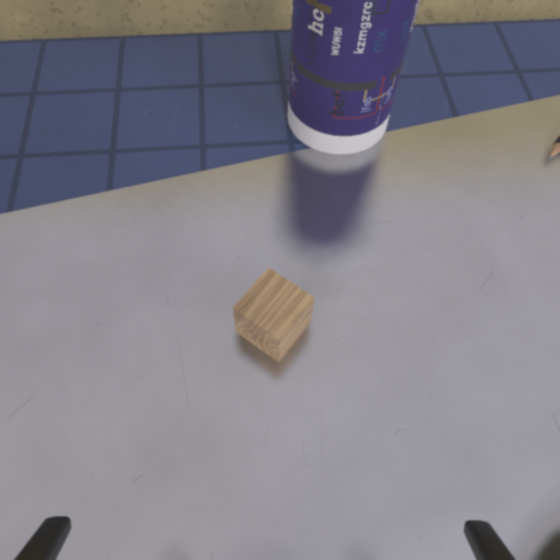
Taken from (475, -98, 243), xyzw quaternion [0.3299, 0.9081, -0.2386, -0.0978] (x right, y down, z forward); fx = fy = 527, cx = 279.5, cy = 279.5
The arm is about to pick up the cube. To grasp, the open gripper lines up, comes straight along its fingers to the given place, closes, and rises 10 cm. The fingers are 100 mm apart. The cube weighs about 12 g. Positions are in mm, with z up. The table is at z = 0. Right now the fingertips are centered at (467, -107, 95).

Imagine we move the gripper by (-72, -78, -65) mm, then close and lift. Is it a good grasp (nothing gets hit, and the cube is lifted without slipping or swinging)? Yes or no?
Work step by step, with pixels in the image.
Open fingertips: (171, 284) and (388, 288)
Their height above the table: 30 mm
Way in: clear.
Between the pads: nothing. They close 2 mm to the side of it.
Answer: No
